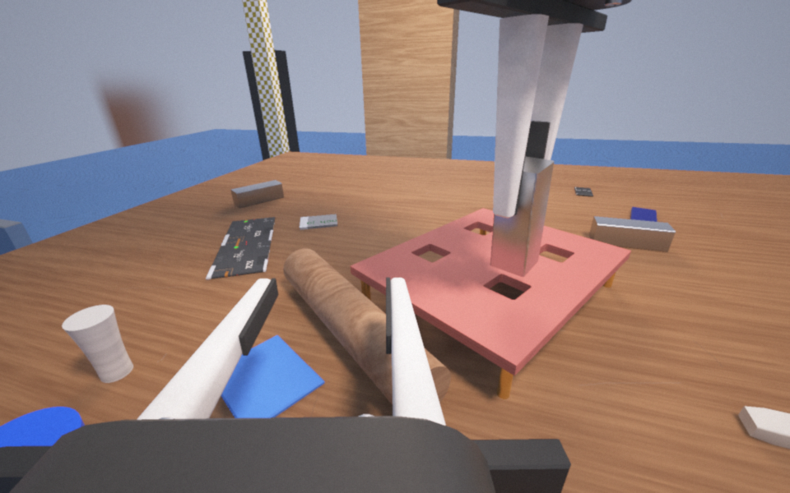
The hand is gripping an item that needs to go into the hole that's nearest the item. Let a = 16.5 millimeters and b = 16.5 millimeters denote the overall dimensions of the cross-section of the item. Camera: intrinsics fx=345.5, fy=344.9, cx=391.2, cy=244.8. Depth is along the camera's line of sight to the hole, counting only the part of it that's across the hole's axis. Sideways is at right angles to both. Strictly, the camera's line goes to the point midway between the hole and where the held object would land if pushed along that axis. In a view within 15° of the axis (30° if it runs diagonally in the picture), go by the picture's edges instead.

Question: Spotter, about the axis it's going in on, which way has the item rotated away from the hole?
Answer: Counterclockwise
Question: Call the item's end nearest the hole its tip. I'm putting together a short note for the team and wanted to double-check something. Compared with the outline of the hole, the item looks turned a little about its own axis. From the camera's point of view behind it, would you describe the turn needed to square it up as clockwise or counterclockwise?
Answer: Clockwise
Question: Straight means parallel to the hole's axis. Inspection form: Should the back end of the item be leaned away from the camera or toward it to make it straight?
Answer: The back end should be leaned 6° away from the camera.
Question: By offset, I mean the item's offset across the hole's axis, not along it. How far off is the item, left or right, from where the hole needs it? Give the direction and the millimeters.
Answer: 1.5 mm right
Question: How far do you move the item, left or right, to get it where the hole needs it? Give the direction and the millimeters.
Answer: 1.5 mm left
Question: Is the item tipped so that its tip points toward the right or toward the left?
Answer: Its tip points toward the right.
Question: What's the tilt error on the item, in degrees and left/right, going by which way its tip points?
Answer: 2° right
